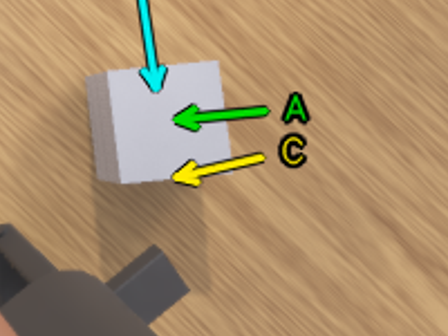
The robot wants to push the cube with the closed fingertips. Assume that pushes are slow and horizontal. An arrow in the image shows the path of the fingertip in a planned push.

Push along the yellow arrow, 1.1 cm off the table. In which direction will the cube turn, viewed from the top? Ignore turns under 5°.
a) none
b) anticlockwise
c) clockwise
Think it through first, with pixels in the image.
The push goes from (261, 157) to (177, 177).
In the image, it goes mostly left.
The center of mass is at (155, 122). Projected to the push's height, it's at (149, 122).
The push's line passes below the center of mass.
Pushing left, below the center of mass, turns it clockwise.
Answer: c
